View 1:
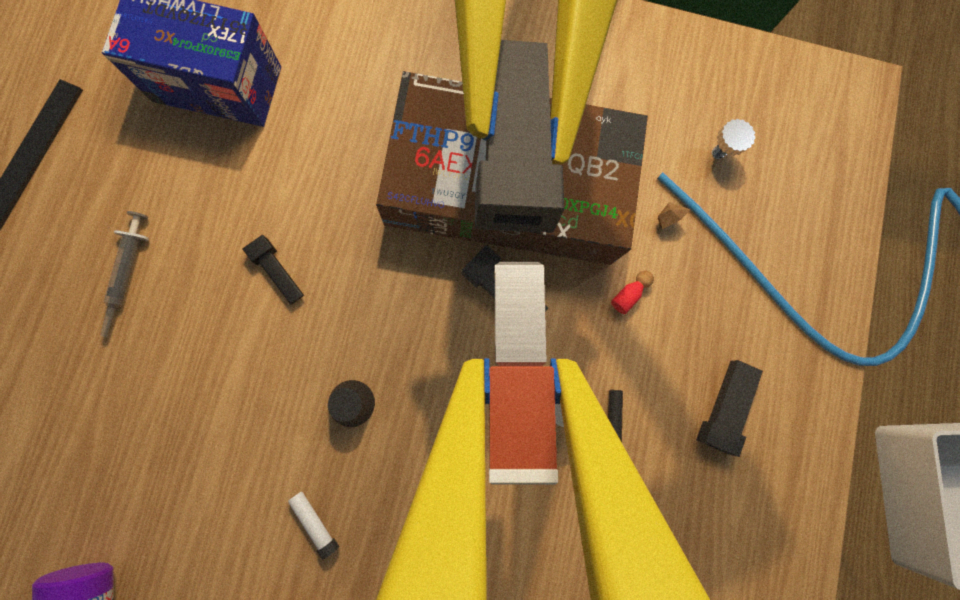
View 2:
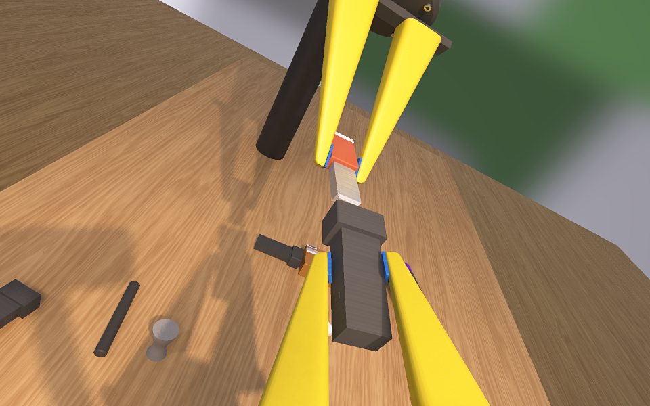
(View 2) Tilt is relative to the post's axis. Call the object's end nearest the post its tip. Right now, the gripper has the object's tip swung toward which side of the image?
Right
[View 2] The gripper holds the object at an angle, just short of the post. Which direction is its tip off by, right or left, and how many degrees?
Right, 3 degrees
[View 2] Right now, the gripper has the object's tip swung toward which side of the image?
Right
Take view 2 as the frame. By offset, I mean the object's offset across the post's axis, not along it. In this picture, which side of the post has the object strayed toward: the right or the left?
It has strayed toward the right.
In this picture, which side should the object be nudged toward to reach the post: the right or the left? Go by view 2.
It should be nudged toward the left.
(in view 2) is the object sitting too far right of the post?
yes
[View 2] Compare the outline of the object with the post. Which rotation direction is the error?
Counterclockwise
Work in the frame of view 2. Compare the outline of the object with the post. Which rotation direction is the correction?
Clockwise
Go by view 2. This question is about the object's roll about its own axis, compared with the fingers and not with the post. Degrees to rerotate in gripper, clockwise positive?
-27°
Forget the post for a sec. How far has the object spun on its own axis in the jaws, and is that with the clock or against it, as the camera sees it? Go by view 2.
27 degrees with the clock
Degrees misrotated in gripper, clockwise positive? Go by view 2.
+27°
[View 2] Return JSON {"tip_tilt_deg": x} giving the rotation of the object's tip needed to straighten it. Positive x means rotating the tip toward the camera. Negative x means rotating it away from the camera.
{"tip_tilt_deg": -3}
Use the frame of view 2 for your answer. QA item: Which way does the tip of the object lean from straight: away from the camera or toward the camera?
The tip leans 3° toward the camera.
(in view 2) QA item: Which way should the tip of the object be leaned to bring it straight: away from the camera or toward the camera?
The tip should be leaned 3° away from the camera.
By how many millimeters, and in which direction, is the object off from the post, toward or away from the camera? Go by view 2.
1.8 mm toward the camera
